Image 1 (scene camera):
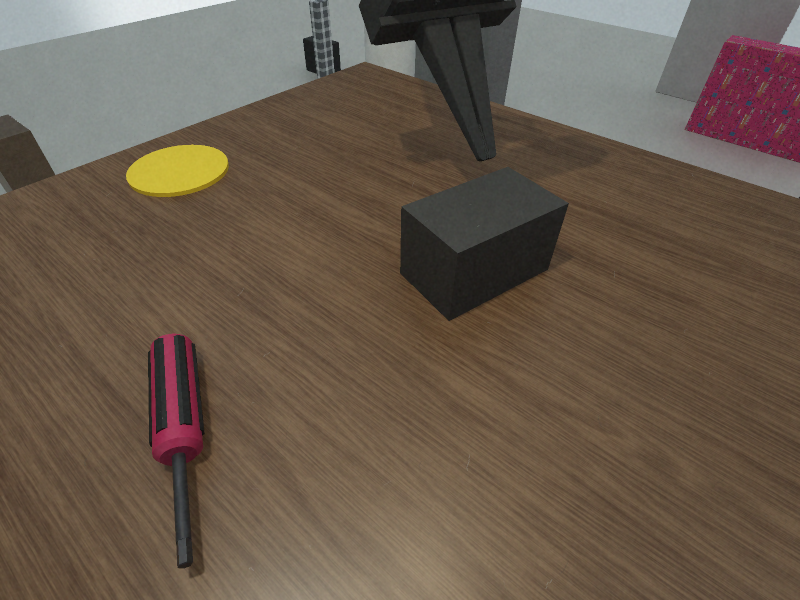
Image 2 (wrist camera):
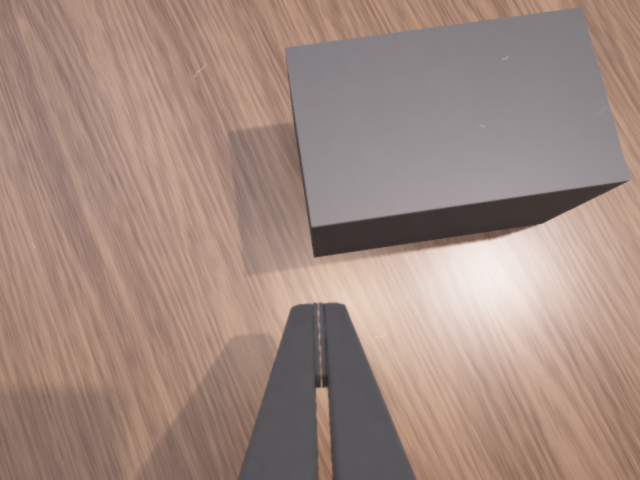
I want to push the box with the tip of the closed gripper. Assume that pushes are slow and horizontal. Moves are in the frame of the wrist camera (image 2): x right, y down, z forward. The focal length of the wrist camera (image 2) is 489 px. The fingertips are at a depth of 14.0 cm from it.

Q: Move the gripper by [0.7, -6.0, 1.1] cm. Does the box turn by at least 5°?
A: Yes.

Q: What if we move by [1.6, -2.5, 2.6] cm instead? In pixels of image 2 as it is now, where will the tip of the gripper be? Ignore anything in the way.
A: [366, 223]

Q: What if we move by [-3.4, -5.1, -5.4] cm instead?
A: [127, 63]

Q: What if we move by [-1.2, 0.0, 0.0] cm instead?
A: [276, 308]
